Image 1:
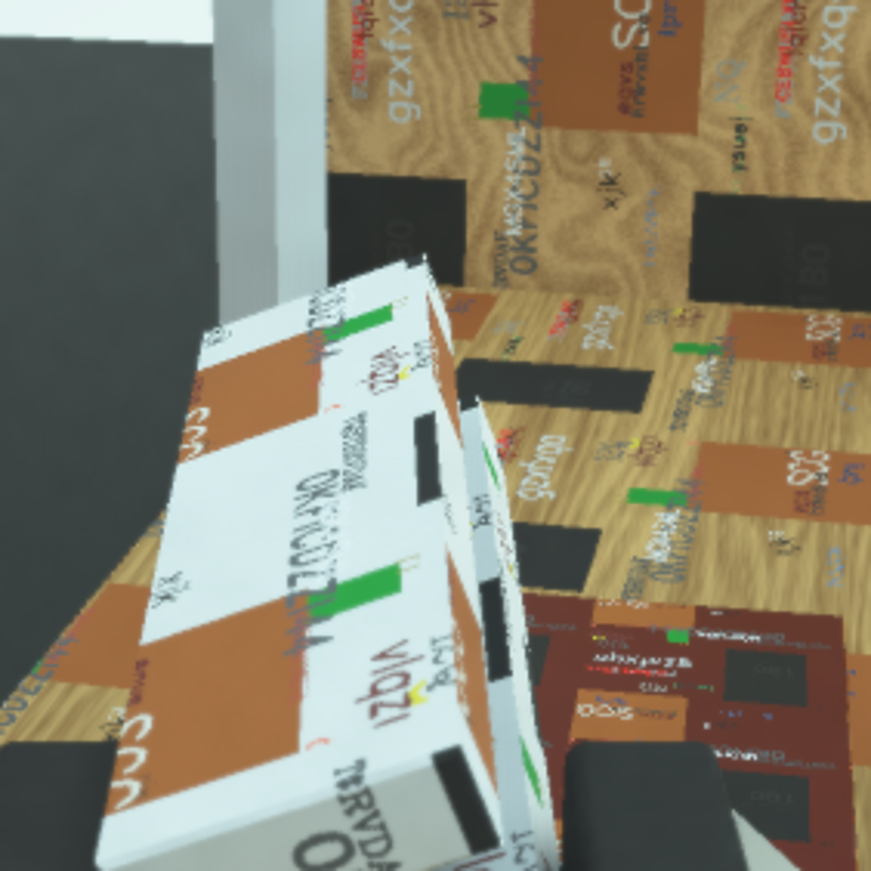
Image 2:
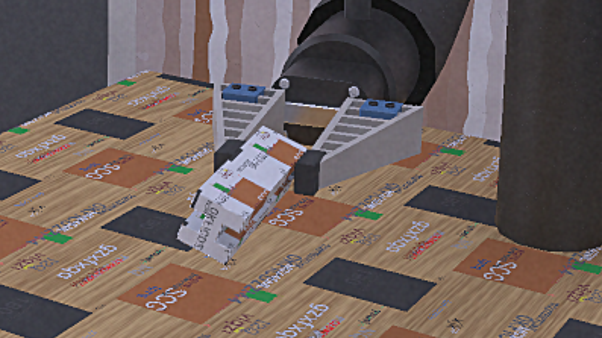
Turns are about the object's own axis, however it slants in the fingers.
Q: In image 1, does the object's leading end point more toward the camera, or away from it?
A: away

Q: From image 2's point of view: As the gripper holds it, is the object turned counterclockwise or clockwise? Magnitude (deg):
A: clockwise, 21°
